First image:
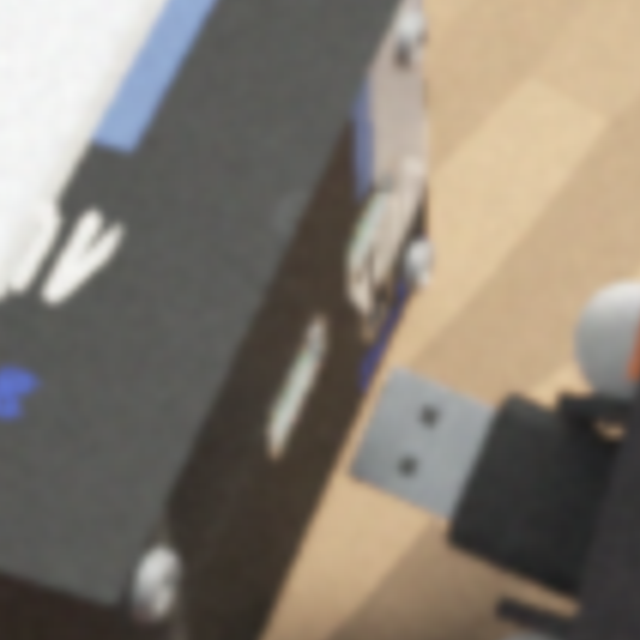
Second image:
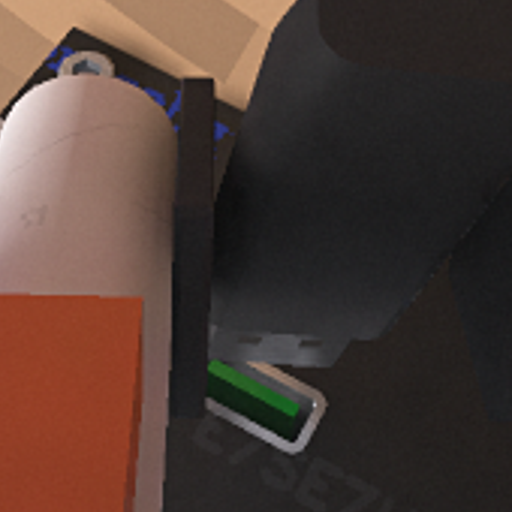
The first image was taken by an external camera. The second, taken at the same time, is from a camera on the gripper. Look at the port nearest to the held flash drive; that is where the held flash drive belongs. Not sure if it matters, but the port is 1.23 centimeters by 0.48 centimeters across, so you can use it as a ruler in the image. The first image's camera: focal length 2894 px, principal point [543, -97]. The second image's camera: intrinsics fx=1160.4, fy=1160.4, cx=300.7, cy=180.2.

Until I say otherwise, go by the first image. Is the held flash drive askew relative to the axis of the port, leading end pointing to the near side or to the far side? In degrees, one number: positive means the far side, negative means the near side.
+3

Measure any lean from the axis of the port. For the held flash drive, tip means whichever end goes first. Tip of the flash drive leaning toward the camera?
No

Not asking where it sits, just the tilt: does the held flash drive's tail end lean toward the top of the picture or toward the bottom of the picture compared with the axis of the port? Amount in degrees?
down, 7 degrees

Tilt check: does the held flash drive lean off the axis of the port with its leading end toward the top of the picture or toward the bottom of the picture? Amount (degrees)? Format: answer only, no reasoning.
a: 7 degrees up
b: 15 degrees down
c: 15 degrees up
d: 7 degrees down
a

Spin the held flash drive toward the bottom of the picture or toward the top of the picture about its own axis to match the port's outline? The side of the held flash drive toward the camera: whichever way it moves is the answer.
up

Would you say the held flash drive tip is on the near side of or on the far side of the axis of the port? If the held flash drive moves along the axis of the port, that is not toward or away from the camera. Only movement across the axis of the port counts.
far side

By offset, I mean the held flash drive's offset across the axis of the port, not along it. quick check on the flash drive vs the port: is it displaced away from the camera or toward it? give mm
away from the camera, 2 mm
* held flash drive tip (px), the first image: [372, 421]
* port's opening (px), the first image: [297, 386]
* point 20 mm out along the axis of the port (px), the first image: [485, 440]
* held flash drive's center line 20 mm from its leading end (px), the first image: [552, 499]
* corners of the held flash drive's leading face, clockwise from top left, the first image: [391, 363], [402, 368], [354, 479], [343, 475]
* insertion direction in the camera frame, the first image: [-0.95, -0.23, 0.20]
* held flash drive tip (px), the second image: [267, 340]
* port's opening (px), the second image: [248, 392]
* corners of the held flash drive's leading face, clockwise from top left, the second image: [201, 312], [331, 321], [333, 368], [200, 360]
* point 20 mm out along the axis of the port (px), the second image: [262, 302]
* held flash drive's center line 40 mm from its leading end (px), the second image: [396, 105]
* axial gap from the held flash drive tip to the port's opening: 8 mm
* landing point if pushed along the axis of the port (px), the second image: [261, 374]
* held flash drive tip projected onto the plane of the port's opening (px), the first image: [297, 399]
